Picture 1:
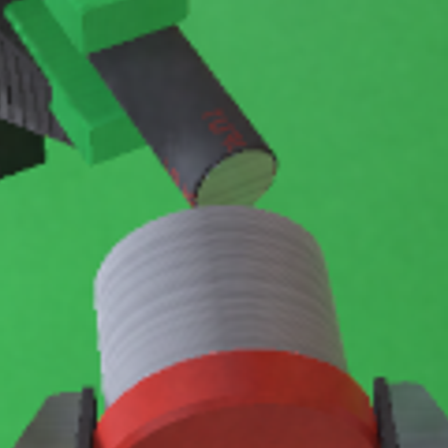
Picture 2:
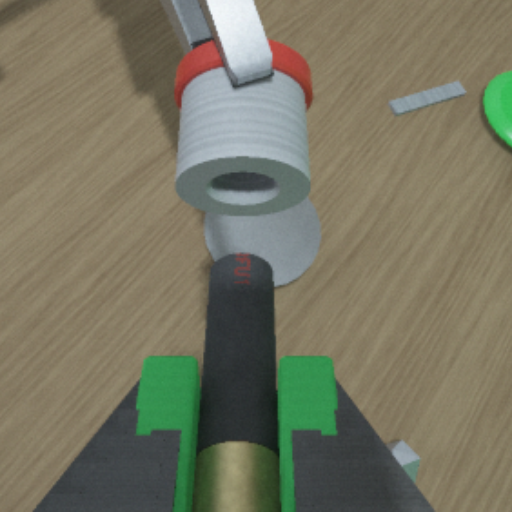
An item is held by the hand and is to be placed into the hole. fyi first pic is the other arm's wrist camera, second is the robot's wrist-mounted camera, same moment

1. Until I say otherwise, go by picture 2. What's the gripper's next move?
Swing the item's back end 21° to the far side, pivoting on its leading end. Move the item 0.004 m to the near side. Then guide it straight in.
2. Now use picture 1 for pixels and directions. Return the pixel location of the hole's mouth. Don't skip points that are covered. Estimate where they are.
(211, 284)
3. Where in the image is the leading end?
(236, 185)
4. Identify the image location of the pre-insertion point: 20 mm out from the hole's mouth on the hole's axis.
(190, 142)
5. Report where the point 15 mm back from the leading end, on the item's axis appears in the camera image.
(171, 96)
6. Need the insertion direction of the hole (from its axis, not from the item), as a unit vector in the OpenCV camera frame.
[0.12, 0.75, -0.65]
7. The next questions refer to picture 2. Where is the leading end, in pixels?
(241, 272)
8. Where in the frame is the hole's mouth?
(243, 189)
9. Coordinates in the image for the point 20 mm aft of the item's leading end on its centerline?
(239, 391)
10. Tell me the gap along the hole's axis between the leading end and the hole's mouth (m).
0.013
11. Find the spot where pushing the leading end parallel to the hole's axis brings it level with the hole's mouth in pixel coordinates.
(242, 199)
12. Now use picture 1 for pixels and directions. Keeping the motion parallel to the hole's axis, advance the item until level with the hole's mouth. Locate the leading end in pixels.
(252, 279)
